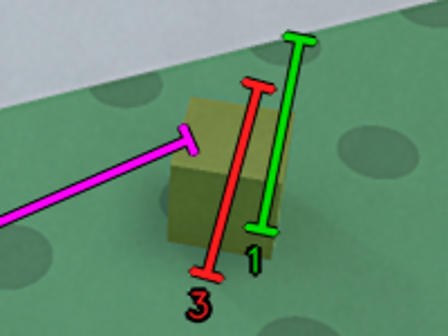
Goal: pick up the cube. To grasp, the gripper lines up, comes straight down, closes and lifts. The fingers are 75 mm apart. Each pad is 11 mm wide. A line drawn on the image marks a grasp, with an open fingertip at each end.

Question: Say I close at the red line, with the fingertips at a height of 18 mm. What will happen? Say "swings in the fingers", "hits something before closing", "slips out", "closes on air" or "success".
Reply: success
